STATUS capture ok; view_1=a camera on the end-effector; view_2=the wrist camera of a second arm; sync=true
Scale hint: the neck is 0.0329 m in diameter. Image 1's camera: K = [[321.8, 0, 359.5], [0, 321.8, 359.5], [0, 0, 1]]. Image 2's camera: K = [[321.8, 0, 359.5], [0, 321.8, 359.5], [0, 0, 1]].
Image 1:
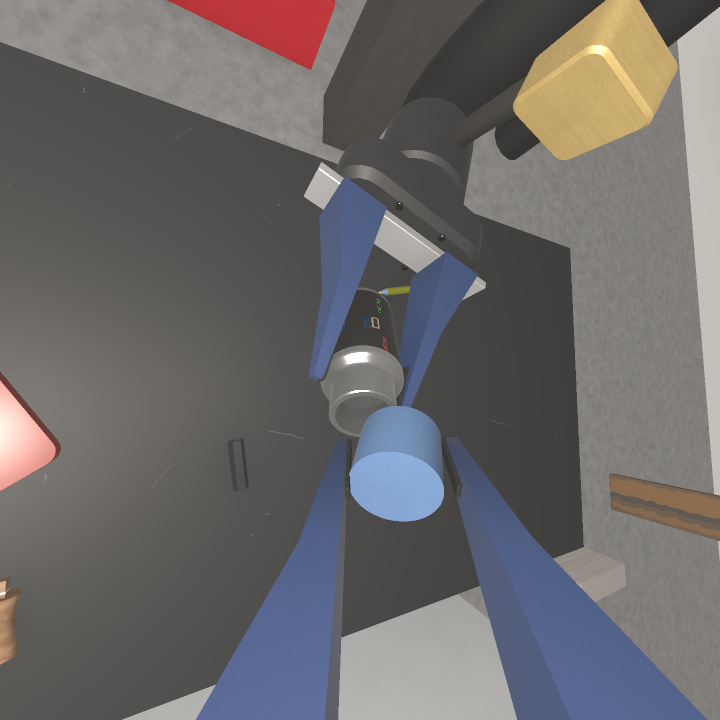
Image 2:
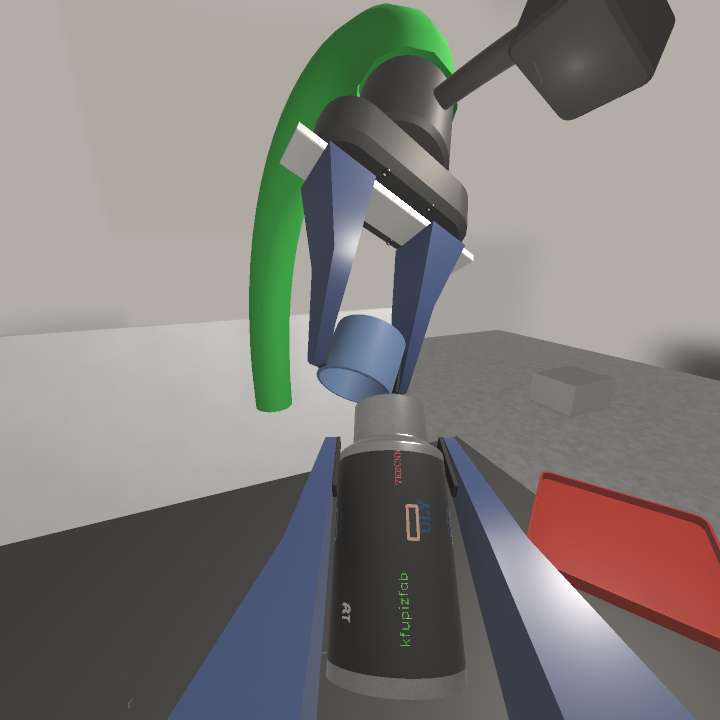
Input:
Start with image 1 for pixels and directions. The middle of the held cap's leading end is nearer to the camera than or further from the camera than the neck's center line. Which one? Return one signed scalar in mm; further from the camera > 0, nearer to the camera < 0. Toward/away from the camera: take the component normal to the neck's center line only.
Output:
8.0
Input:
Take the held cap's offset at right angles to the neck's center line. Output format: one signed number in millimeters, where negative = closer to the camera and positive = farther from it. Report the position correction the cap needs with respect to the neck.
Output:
-8.0
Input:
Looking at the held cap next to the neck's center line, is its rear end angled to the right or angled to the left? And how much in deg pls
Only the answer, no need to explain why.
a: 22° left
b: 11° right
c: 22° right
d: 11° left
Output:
d
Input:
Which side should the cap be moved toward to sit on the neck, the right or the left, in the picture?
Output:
left
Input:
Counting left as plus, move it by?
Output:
16.4 mm
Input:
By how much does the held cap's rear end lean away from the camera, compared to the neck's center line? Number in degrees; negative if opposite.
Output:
-12
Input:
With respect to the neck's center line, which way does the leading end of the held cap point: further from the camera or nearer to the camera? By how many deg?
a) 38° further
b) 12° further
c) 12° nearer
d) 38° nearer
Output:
b
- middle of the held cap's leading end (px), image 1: (400, 438)
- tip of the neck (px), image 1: (363, 416)
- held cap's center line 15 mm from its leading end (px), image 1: (397, 461)
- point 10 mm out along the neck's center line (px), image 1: (363, 432)
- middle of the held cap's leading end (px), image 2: (352, 387)
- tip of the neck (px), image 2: (389, 408)
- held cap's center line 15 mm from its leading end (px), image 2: (362, 361)
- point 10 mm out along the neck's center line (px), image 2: (389, 389)
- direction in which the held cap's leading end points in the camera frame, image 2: [-0.31, 0.83, -0.47]
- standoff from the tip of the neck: 8.4 mm
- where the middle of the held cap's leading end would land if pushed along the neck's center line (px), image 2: (351, 403)
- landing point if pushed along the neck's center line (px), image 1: (398, 424)
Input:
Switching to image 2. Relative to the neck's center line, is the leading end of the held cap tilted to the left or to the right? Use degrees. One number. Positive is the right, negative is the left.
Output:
-16
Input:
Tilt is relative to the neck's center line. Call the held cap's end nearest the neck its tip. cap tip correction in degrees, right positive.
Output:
16
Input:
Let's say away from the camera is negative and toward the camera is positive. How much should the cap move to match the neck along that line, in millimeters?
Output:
-4.7 mm
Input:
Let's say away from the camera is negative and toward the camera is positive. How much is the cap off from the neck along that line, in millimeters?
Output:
+4.7 mm
